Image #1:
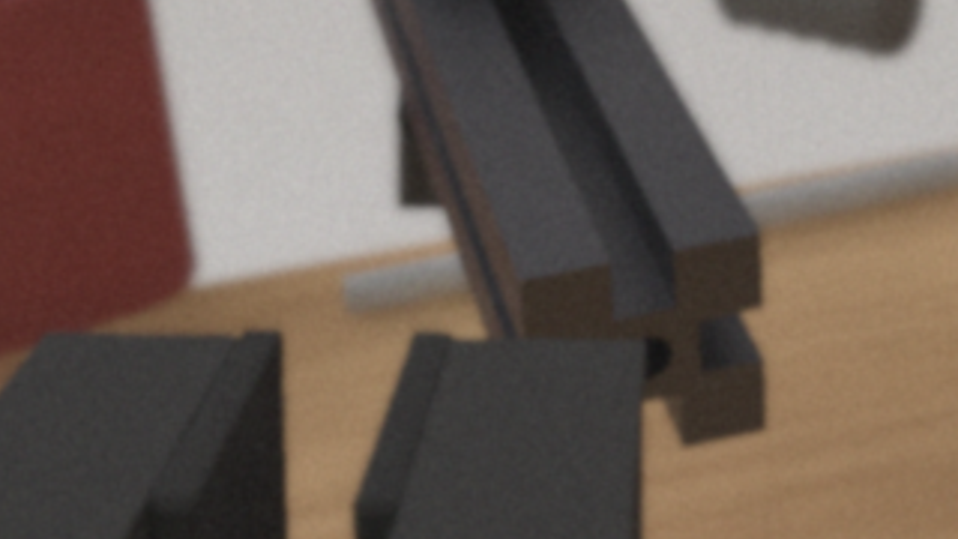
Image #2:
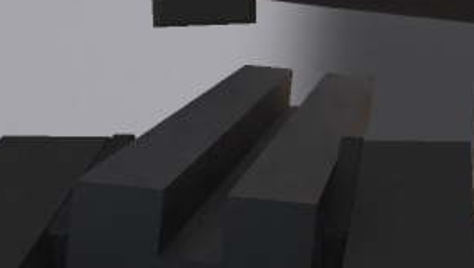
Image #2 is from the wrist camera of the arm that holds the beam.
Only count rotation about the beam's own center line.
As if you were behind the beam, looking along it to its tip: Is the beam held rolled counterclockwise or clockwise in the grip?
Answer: Clockwise
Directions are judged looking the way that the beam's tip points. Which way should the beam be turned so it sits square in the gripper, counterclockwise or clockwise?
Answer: Counterclockwise
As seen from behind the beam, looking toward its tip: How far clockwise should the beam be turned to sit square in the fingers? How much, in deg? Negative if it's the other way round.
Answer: -5
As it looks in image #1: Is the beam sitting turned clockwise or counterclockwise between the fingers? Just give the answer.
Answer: Counterclockwise
